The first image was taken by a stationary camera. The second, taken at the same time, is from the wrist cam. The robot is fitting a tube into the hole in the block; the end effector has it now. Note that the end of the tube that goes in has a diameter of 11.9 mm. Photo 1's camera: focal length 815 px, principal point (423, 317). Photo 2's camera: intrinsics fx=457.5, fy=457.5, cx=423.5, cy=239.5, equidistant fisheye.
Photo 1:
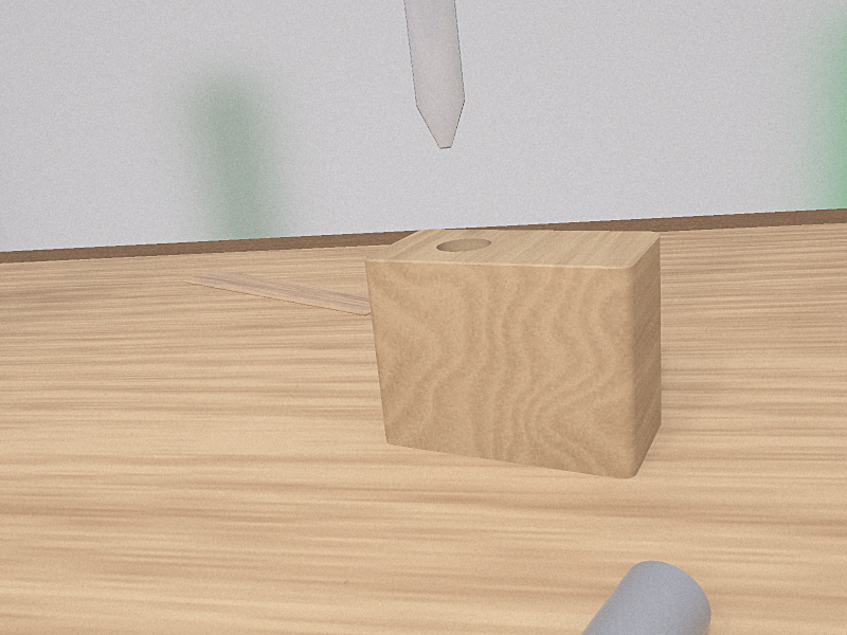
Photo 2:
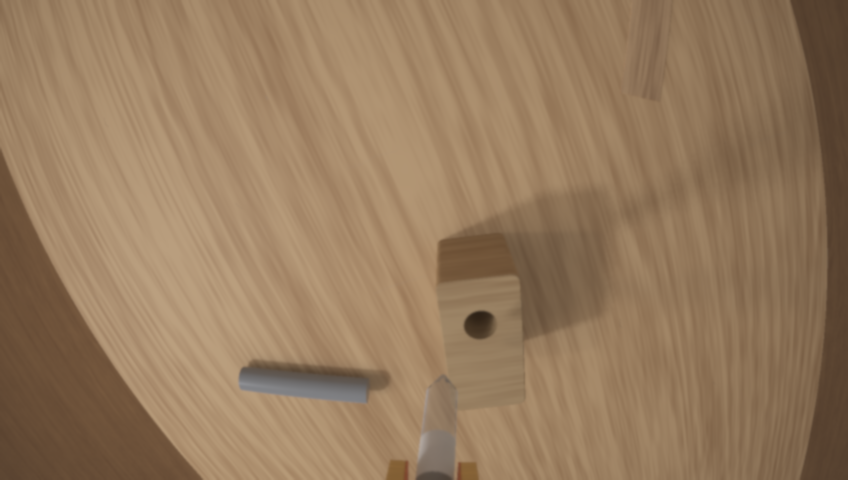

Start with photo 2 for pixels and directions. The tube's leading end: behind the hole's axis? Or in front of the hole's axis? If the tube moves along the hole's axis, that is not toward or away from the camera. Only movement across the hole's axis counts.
Behind
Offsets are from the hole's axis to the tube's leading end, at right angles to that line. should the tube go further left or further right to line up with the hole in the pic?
further right
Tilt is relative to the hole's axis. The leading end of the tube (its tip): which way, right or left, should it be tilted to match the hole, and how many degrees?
Left, 3°
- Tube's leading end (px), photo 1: (445, 147)
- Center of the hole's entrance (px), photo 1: (463, 244)
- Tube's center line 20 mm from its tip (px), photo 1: (436, 62)
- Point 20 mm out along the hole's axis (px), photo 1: (457, 172)
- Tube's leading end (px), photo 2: (443, 377)
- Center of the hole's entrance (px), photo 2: (480, 325)
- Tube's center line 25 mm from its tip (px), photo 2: (439, 418)
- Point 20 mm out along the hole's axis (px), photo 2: (483, 349)
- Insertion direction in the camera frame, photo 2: [0.04, -0.34, 0.94]
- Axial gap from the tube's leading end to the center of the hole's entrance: 29 mm
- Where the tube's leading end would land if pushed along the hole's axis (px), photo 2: (443, 339)
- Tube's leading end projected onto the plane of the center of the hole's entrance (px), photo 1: (455, 261)
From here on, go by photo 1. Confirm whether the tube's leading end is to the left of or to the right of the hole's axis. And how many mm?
3 mm left
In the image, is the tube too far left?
Yes
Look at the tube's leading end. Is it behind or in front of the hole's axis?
In front
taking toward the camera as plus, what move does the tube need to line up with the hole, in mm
-18 mm
